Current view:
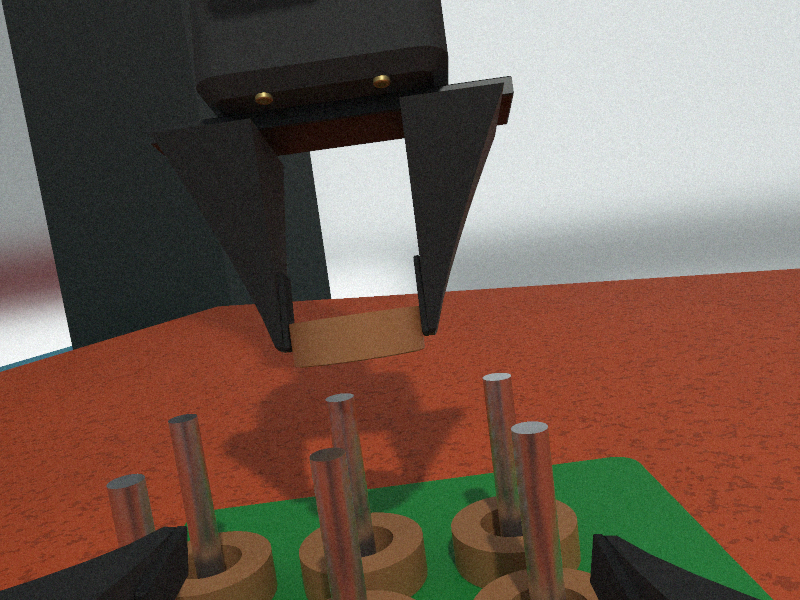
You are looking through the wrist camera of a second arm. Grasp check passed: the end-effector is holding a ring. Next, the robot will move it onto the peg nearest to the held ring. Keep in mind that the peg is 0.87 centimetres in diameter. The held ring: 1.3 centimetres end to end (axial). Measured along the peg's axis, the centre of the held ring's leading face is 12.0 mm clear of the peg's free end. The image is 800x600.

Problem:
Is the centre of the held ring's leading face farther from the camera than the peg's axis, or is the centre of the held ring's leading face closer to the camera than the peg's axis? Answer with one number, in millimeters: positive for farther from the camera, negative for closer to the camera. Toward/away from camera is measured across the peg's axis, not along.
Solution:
-2.9
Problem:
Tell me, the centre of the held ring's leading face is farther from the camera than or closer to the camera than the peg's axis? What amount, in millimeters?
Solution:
closer, 2.9 mm
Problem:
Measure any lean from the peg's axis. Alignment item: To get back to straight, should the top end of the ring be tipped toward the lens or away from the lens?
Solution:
The top end should be tipped 10° toward the lens.
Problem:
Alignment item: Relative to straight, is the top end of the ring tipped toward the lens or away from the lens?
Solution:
The top end is tipped 10° away from the lens.
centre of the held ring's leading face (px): x=360, y=357
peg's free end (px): x=339, y=397
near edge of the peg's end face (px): x=339, y=401
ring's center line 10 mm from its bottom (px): x=355, y=324
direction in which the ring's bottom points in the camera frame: [0.14, 0.99, -0.02]
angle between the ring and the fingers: 7°
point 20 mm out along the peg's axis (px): x=330, y=333
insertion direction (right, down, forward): [0.13, 0.98, 0.15]
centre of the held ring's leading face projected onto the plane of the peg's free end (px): x=365, y=396
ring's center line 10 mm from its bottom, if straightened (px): x=355, y=324
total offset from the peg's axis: 8.4 mm
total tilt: 10°
